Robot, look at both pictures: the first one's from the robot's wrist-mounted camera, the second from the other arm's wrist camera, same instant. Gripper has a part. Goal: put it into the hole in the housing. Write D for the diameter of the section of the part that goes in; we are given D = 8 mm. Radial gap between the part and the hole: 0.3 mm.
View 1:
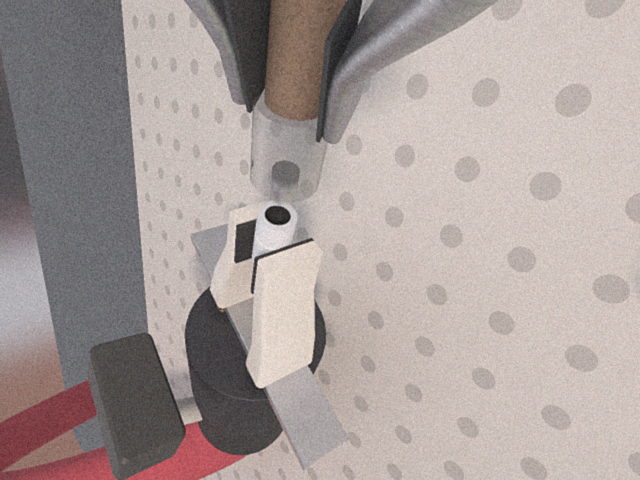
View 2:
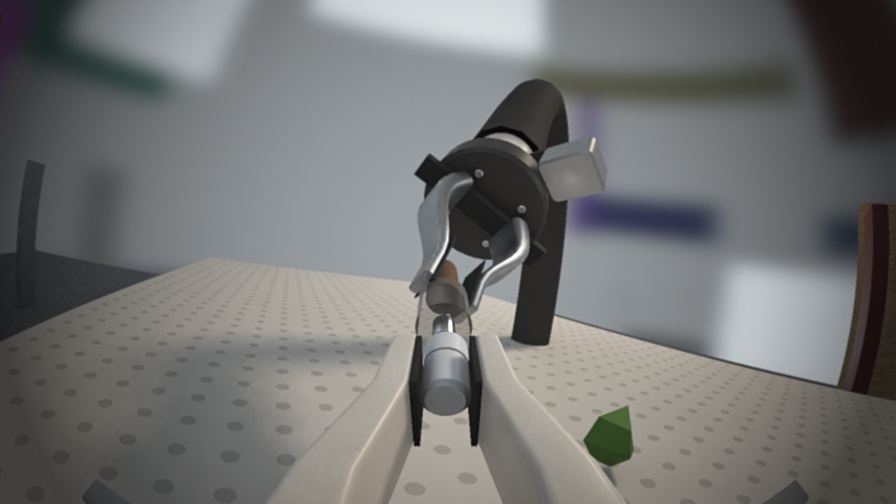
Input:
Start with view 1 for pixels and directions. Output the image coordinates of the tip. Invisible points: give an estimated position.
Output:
(282, 196)
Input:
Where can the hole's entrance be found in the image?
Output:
(277, 215)
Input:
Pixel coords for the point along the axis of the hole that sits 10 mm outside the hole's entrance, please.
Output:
(281, 193)
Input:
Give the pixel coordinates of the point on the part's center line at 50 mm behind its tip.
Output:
(304, 27)
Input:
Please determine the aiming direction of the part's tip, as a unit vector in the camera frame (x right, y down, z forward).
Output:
[-0.17, 0.62, 0.76]
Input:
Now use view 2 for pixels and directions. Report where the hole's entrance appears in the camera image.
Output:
(446, 349)
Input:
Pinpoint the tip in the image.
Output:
(444, 340)
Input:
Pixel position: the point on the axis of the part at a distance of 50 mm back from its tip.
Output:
(442, 283)
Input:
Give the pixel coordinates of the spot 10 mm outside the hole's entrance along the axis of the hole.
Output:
(446, 333)
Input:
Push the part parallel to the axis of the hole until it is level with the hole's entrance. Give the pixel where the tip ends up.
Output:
(443, 352)
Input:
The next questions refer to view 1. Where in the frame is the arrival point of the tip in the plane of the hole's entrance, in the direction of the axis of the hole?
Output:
(279, 212)
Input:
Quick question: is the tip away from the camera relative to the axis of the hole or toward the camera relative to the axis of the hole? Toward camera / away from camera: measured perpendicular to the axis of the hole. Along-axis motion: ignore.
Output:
away
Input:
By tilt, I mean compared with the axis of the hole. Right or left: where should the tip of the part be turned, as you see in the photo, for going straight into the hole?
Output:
left
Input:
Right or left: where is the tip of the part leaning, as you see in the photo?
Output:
right
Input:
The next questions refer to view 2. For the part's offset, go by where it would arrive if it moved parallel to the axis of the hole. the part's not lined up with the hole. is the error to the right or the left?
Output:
to the left
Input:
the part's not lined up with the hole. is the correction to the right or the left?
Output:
to the right
